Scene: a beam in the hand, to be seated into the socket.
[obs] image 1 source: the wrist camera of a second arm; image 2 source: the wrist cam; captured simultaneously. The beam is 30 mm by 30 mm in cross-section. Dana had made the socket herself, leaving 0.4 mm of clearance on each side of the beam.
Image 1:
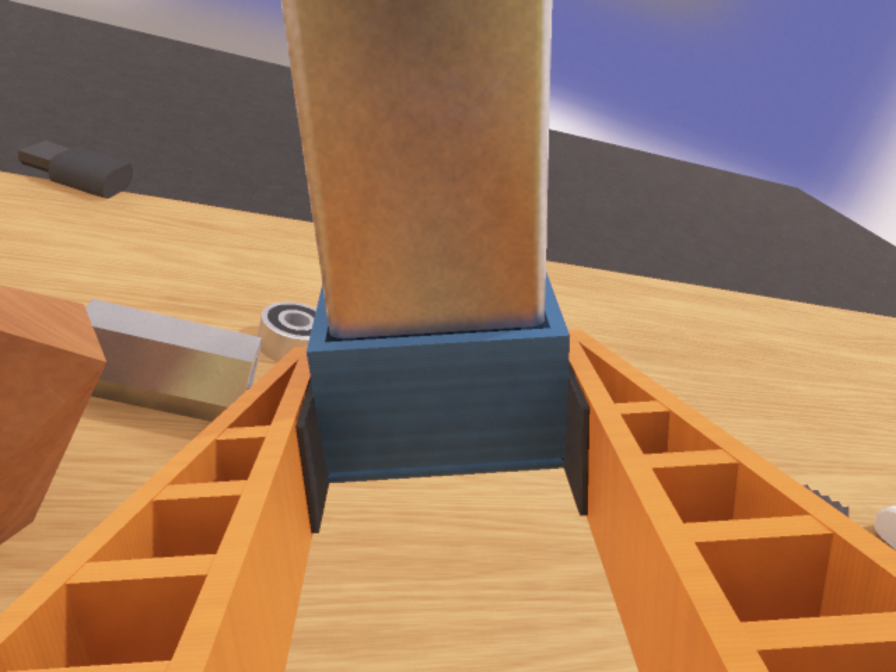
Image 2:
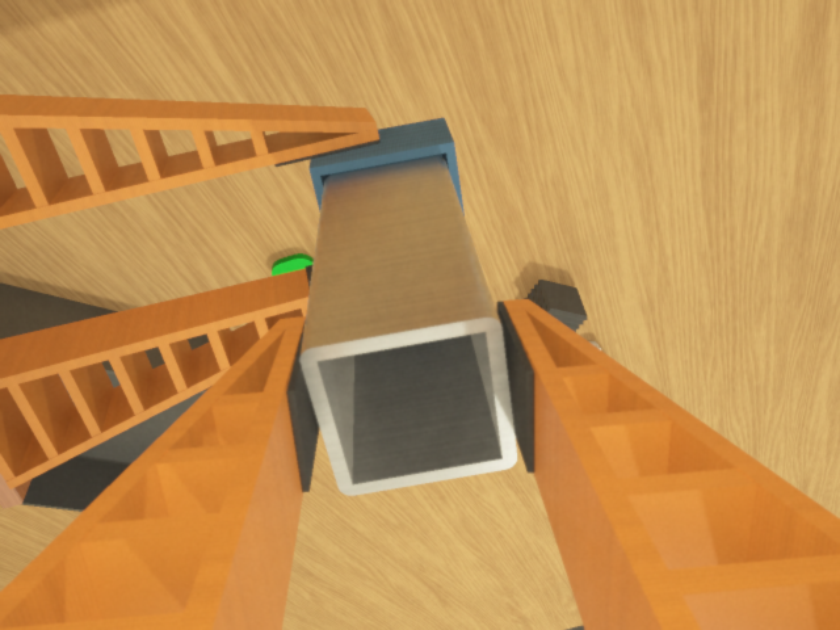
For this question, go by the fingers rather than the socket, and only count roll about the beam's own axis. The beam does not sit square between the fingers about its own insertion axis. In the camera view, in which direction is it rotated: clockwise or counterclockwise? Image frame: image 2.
Counterclockwise
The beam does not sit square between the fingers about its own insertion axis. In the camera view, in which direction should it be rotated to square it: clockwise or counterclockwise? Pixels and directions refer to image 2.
Clockwise
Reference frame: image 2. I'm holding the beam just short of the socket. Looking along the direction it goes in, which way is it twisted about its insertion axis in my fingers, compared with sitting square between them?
Counterclockwise
